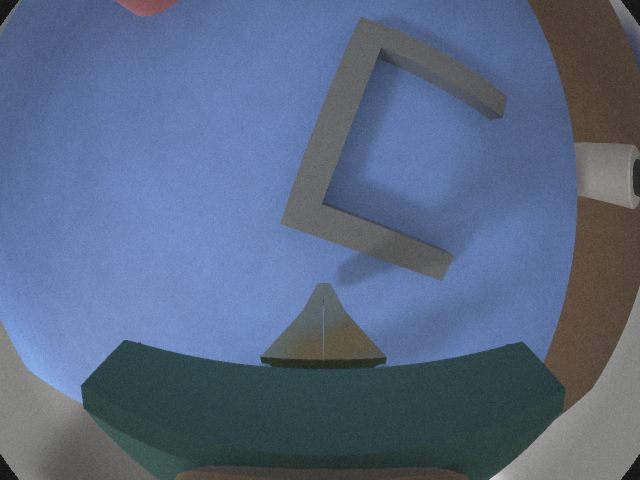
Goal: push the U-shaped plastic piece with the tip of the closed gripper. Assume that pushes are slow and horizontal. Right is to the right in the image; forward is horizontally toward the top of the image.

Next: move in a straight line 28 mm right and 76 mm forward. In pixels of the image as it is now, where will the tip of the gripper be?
[372, 171]

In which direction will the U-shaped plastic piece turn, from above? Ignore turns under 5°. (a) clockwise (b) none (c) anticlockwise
b

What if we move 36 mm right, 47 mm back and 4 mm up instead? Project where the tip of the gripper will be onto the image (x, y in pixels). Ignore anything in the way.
[372, 348]

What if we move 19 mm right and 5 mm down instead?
[351, 288]

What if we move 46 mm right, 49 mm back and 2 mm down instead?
[382, 344]
